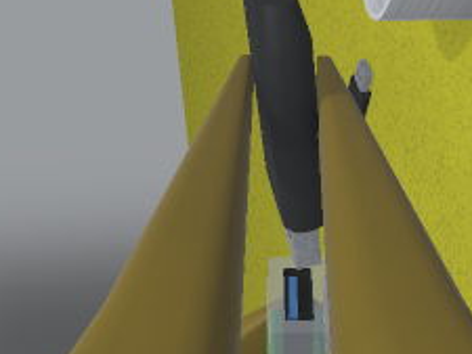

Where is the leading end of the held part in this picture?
(301, 242)

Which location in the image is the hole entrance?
(298, 293)

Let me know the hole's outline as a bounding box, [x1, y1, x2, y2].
[283, 267, 314, 320]

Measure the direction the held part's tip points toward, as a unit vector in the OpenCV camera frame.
[0.07, 0.76, 0.65]

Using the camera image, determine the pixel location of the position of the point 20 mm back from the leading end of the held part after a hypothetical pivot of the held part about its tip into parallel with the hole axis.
(304, 152)

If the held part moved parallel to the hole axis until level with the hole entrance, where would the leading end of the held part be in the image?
(299, 286)

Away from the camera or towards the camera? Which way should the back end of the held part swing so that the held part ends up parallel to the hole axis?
away

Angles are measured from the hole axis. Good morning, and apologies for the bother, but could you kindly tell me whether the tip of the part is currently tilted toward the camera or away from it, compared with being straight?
Away

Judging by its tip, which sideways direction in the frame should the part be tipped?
Left

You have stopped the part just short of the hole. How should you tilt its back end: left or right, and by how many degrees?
Right, 6°

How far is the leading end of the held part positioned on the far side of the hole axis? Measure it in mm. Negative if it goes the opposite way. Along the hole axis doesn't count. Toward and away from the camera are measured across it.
2

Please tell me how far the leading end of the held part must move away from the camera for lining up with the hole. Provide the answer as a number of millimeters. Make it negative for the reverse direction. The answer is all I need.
-2

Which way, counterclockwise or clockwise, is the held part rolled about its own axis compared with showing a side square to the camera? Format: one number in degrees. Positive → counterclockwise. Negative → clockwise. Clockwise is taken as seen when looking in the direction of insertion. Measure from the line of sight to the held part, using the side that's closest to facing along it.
8

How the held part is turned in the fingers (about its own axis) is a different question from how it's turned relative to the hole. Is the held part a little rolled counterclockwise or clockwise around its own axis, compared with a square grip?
counterclockwise

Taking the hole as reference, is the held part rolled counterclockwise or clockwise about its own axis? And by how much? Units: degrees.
11° counterclockwise

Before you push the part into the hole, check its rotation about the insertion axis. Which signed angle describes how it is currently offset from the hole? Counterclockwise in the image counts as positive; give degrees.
+11°
